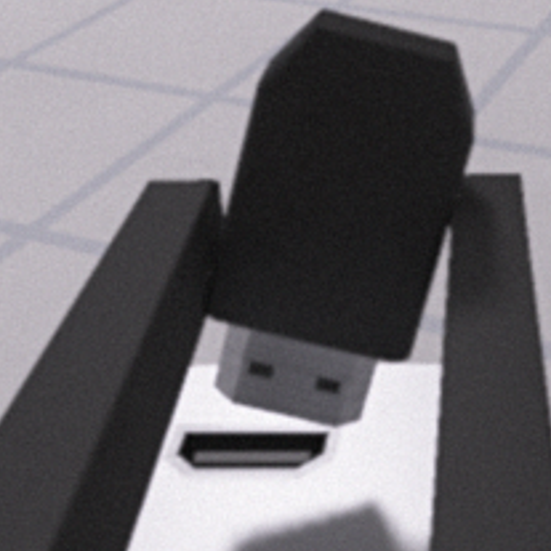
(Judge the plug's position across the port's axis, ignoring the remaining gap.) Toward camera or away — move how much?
3.8 mm away from the camera.

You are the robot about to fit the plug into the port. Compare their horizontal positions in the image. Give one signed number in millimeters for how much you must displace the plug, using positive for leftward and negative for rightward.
+3.7 mm

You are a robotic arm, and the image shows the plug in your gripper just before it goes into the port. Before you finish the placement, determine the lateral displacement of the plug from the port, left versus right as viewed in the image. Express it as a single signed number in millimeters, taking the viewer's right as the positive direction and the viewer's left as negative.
+3.7 mm

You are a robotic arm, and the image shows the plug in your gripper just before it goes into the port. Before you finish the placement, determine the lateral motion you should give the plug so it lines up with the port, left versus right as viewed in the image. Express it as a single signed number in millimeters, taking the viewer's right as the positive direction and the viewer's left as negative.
-3.7 mm

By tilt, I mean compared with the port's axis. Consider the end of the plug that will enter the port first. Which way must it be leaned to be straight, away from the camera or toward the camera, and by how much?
Away from the camera, 2°

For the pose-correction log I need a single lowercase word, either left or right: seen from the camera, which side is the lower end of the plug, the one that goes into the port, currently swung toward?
left

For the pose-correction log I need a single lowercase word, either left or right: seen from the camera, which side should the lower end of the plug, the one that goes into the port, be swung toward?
right
